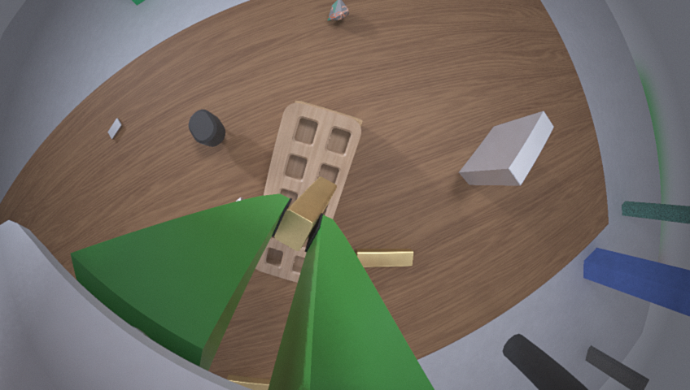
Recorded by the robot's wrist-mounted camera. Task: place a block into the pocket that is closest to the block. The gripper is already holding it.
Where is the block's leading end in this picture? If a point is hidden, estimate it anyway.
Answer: (323, 191)

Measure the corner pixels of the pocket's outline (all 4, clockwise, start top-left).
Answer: (321, 163), (339, 169), (333, 190), (315, 185)

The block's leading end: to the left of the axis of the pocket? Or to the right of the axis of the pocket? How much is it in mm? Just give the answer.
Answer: 0.5 mm left

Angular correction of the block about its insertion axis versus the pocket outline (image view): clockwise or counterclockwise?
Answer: counterclockwise

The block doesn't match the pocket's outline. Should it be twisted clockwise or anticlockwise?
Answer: anticlockwise

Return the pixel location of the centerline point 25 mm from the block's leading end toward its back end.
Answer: (313, 204)

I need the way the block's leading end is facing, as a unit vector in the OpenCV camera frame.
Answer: [0.14, -0.30, 0.94]

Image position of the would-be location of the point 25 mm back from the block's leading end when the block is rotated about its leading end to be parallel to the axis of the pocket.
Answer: (319, 205)

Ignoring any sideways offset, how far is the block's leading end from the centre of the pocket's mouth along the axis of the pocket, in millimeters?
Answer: Can't tell exactly from this far: probably 22 to 43 mm. A closer look would help.

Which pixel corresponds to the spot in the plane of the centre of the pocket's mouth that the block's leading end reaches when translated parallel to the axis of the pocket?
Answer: (326, 178)

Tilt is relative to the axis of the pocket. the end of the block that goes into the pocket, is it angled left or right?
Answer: right

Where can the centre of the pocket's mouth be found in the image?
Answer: (327, 177)

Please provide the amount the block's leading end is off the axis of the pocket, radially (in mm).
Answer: 1.0
